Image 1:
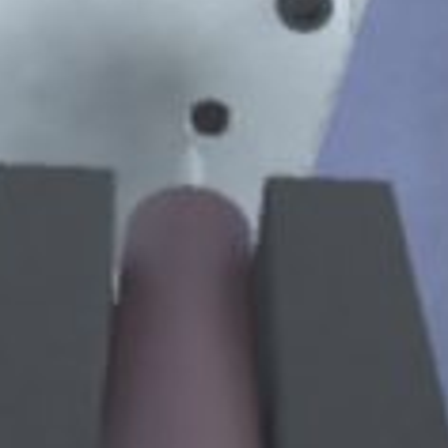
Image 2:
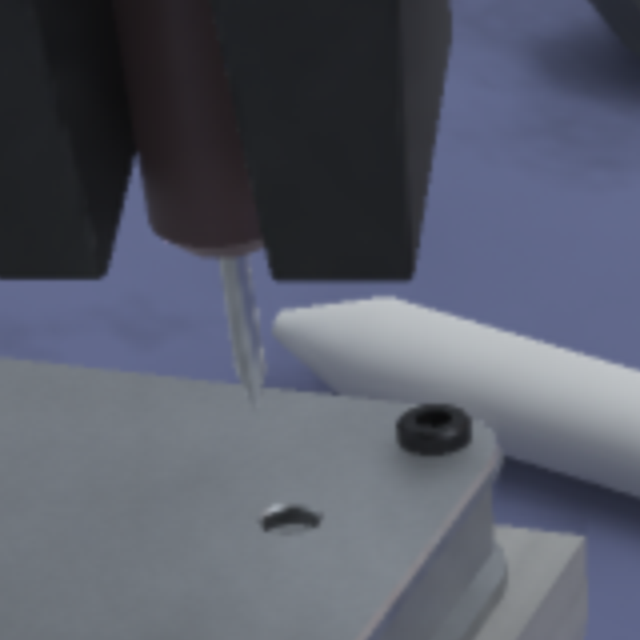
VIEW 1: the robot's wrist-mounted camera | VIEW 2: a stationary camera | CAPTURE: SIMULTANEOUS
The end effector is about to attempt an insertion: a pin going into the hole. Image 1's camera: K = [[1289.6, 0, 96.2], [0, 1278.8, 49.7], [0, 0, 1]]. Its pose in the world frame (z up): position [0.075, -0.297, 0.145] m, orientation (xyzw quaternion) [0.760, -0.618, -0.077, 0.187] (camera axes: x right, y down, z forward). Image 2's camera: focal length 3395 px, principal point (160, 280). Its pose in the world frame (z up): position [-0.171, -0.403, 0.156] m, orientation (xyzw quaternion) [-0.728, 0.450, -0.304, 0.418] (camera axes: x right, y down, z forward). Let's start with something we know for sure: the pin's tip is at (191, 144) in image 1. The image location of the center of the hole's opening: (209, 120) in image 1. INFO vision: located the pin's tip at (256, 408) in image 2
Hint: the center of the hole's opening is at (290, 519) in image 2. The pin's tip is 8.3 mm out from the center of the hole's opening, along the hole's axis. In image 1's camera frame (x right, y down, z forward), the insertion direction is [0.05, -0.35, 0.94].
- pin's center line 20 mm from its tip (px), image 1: (186, 266)
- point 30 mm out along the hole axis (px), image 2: (257, 130)
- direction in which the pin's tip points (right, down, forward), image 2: [0.14, 0.87, 0.48]
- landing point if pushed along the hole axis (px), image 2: (265, 511)
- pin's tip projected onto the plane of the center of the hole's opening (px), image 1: (190, 110)

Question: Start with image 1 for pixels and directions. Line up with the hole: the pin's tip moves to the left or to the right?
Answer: right

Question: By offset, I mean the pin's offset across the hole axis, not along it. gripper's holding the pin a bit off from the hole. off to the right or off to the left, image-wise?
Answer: to the left

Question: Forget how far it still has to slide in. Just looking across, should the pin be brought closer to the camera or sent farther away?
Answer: farther away

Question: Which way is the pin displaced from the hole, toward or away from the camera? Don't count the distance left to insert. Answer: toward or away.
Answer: toward

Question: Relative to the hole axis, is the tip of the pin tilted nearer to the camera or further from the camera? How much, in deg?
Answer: 6° nearer
